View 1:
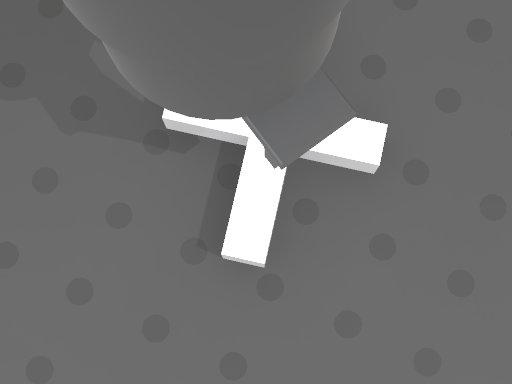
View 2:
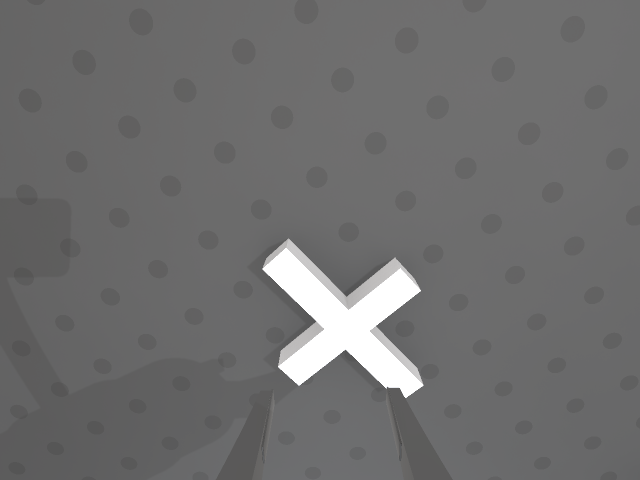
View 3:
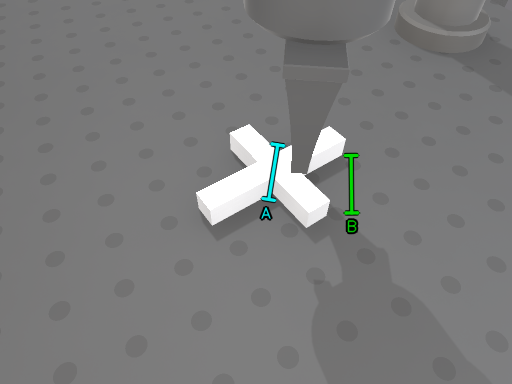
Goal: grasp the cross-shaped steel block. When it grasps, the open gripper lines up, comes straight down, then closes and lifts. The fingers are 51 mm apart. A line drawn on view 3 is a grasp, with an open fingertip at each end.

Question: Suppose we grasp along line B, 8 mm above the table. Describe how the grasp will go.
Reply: The fingers miss it, and close on air.
